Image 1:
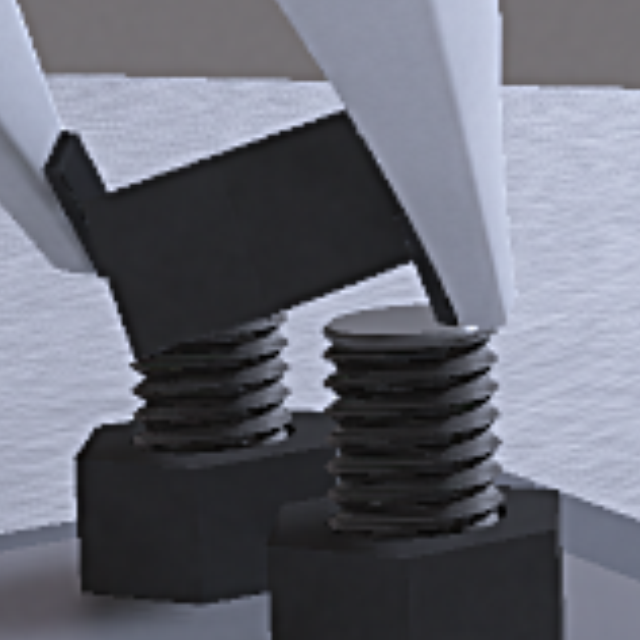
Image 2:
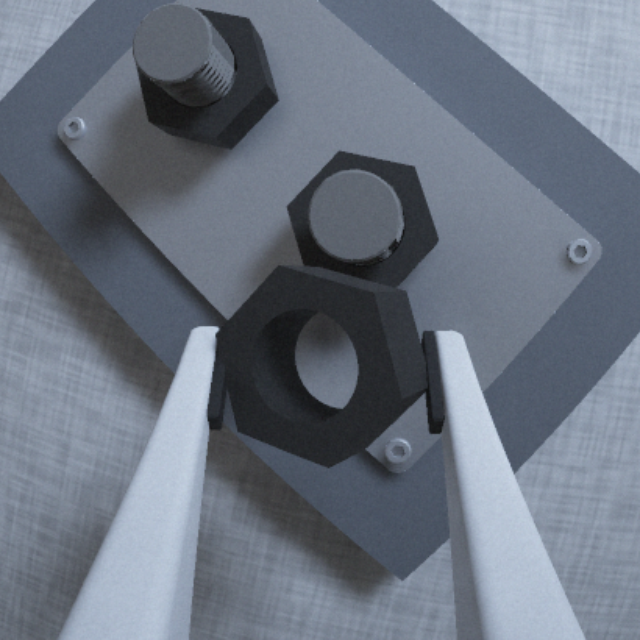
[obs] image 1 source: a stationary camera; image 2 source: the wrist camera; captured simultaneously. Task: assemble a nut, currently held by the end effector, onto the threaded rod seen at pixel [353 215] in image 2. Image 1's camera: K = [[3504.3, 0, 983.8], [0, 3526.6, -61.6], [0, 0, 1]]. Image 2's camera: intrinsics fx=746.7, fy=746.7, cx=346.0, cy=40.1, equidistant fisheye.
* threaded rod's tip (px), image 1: (408, 319)
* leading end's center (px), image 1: (296, 298)
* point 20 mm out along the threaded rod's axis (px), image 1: (400, 143)
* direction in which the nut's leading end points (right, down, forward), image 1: [0.33, 0.94, 0.02]
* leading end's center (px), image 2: (342, 357)
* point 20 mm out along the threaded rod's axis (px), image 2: (344, 206)
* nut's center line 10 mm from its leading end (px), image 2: (320, 362)
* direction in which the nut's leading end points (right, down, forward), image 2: [0.39, 0.29, 0.87]
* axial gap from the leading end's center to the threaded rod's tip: 7.8 mm
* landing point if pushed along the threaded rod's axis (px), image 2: (346, 353)
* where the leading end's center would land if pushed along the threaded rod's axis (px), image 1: (299, 371)
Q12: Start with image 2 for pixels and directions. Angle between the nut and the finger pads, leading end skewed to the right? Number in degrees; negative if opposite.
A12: 25
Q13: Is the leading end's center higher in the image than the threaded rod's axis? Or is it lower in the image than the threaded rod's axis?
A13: lower
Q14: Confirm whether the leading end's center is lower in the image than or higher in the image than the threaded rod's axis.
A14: lower
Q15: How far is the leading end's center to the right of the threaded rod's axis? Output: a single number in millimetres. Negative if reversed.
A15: -1.5
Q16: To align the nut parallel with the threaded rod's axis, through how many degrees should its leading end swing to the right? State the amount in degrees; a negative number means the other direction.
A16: -18
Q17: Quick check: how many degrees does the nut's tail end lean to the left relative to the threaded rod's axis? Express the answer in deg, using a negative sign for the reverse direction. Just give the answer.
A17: 18
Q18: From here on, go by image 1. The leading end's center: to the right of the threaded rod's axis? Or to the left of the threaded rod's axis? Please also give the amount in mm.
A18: 11.9 mm left
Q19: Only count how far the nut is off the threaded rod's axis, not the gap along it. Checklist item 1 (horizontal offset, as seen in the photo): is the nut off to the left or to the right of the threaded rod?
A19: Left
